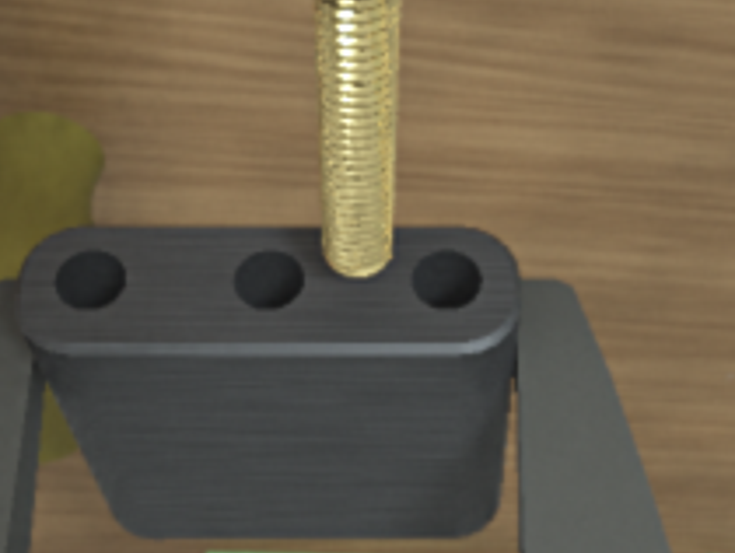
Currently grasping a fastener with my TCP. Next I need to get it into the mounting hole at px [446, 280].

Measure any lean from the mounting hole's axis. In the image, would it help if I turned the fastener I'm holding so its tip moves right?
Yes

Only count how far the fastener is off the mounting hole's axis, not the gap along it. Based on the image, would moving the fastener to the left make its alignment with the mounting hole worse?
Yes

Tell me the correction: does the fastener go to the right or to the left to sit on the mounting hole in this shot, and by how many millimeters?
To the right, 10.3 millimeters
